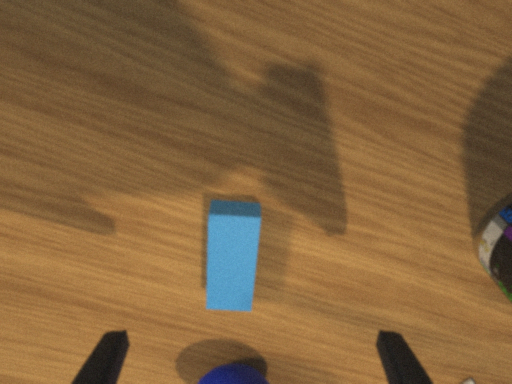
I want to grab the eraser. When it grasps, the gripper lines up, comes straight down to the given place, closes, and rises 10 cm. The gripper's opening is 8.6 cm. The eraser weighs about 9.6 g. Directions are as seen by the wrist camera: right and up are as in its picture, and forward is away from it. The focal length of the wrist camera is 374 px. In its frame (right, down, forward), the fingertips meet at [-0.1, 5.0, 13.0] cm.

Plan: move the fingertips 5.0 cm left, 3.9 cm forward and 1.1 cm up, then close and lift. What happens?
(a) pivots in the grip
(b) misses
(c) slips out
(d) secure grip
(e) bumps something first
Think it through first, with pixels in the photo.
Open fingertips: [47, 279] and [238, 280]
Their height above the table: 0.7 cm
Way in: a finger hits the eraser at [239, 281].
Answer: e

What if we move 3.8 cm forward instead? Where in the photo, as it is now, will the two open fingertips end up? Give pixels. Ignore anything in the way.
[157, 302] and [349, 303]

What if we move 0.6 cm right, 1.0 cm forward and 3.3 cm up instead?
[153, 237] and [384, 238]

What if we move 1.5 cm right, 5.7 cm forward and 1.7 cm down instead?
[196, 327] and [369, 327]
